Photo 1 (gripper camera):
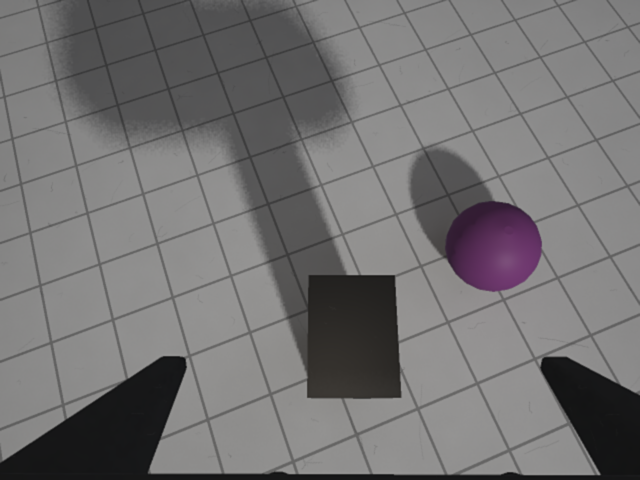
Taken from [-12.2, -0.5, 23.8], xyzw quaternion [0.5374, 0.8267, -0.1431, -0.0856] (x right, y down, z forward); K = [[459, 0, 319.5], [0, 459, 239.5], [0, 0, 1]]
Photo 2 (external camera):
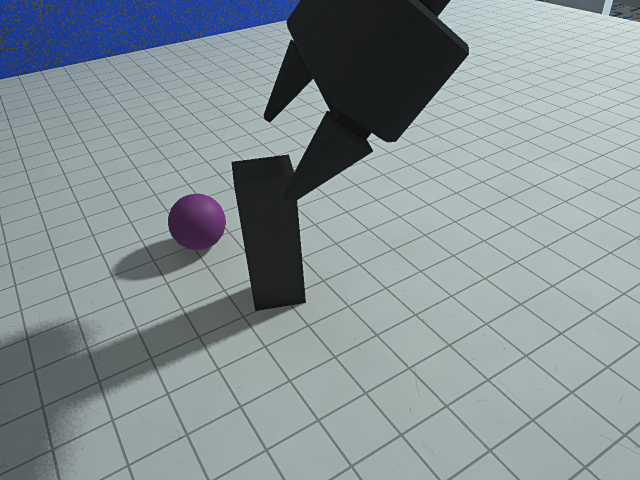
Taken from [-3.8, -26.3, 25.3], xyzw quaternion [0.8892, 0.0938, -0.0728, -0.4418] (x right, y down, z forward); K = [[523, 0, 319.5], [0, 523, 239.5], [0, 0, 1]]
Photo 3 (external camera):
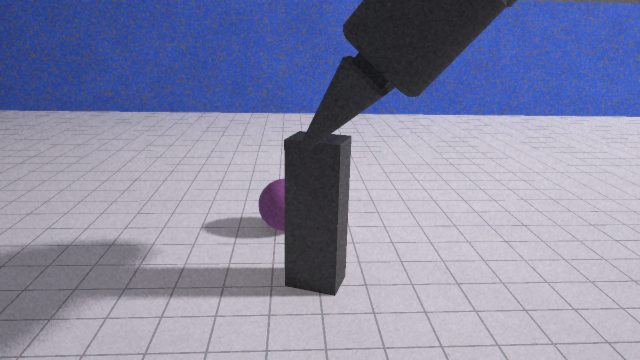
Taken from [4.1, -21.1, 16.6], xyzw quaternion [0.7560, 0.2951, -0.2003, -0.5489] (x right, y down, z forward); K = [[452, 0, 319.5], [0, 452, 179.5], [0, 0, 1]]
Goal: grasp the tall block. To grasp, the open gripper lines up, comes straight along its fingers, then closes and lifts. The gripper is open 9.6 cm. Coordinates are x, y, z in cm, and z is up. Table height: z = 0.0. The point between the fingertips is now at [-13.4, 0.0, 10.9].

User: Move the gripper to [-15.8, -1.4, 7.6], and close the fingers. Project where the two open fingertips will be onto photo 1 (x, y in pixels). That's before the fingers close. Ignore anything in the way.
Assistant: [211, 291] and [478, 291]

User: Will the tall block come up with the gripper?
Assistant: Yes

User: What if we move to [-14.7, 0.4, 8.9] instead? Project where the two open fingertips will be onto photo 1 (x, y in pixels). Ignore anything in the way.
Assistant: [232, 335] and [534, 335]

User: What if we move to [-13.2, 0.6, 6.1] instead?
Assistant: [235, 385] and [497, 385]

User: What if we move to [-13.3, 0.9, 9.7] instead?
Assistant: [223, 382] and [551, 382]

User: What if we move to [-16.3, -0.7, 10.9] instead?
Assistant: [214, 261] and [544, 260]
